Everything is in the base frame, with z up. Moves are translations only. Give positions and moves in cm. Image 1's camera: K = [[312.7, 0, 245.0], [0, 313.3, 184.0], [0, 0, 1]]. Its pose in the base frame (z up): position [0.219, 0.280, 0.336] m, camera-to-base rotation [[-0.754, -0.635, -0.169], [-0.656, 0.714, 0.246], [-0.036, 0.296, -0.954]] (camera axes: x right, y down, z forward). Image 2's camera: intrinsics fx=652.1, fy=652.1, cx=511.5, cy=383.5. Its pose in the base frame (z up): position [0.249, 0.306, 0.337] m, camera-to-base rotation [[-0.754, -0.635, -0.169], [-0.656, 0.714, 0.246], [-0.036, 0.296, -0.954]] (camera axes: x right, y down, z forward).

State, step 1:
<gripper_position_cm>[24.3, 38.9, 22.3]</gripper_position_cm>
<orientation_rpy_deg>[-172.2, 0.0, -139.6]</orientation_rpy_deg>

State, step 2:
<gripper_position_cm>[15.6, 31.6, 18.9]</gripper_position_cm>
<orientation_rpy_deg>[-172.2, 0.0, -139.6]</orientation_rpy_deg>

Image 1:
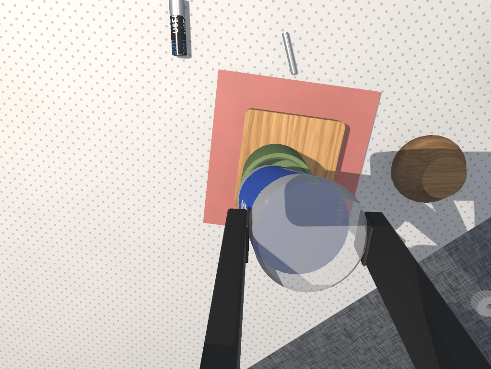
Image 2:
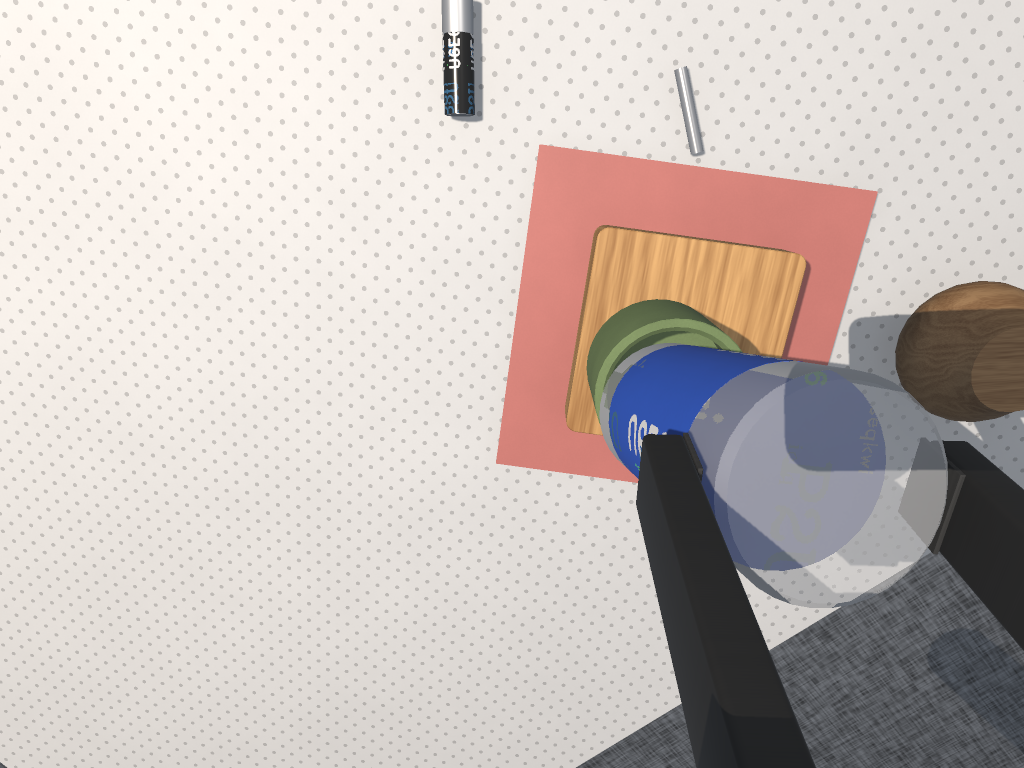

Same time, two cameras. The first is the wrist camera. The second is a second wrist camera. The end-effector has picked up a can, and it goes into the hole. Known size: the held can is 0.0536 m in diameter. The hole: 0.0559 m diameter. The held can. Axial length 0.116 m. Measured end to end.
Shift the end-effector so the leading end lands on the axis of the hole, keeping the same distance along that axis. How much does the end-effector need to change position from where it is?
[-0.7, -0.4, 0.0]

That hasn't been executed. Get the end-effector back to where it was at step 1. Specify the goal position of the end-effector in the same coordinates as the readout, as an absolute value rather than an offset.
[24.3, 38.9, 22.3]

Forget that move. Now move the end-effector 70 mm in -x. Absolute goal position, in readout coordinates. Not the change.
[8.6, 31.6, 18.9]
